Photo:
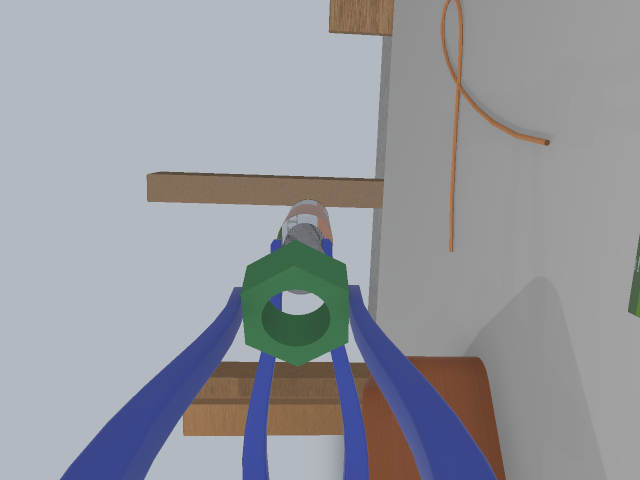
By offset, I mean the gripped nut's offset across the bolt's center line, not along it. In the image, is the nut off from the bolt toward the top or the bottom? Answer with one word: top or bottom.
bottom

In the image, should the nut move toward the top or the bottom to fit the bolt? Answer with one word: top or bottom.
top

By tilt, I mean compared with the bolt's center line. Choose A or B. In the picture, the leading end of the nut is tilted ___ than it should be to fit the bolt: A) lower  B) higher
B

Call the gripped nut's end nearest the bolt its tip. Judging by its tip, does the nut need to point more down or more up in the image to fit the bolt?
down

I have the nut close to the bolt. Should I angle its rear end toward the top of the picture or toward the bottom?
Top
